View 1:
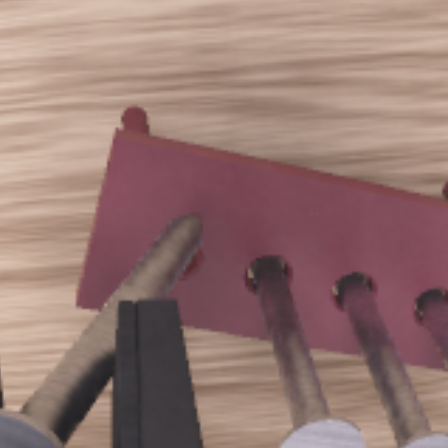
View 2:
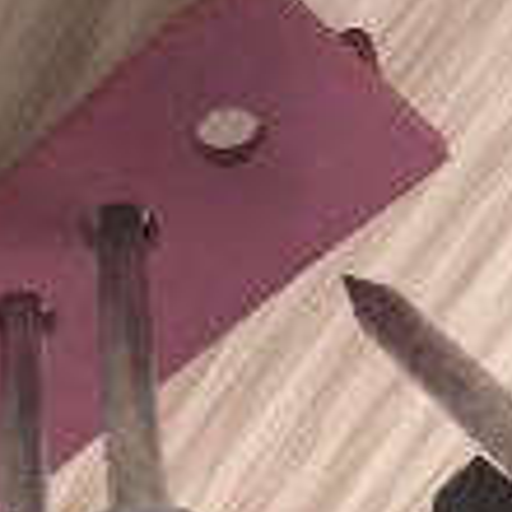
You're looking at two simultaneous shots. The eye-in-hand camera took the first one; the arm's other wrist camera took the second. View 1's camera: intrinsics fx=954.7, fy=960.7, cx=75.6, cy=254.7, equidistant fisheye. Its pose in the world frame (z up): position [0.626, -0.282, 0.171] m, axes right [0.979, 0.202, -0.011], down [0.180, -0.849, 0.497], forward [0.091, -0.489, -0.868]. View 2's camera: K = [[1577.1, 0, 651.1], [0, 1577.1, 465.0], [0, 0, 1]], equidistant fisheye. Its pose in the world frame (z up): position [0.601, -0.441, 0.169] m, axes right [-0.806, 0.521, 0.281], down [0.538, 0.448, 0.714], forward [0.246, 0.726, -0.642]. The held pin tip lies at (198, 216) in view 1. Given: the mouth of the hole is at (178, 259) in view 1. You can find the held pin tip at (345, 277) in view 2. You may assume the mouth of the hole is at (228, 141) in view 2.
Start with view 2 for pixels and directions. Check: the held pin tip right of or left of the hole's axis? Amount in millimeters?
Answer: right, 9.8 mm

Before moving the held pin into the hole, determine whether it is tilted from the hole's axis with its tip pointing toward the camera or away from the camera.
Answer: away

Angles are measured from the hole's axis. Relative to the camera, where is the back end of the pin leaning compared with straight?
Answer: Toward the camera

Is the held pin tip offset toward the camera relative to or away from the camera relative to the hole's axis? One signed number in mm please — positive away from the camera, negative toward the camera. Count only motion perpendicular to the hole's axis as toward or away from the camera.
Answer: 11.7

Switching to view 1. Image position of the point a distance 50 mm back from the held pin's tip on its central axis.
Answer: (92, 360)

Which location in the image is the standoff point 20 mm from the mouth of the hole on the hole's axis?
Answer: (188, 322)

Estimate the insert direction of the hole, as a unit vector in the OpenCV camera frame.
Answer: [0.01, -0.50, 0.87]

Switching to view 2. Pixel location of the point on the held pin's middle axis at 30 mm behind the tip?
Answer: (484, 409)

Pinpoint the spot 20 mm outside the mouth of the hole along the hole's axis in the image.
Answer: (244, 254)

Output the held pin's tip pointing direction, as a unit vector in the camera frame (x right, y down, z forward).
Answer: [-0.58, -0.50, 0.65]

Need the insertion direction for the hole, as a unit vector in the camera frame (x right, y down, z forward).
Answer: [-0.28, -0.71, 0.64]

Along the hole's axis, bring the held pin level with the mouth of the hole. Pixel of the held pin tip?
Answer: (330, 207)

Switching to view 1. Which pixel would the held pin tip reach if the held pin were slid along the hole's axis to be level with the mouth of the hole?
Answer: (190, 181)

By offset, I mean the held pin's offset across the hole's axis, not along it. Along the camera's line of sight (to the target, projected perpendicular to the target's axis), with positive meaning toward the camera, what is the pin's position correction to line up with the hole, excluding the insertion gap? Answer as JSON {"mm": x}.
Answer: {"mm": -14.5}
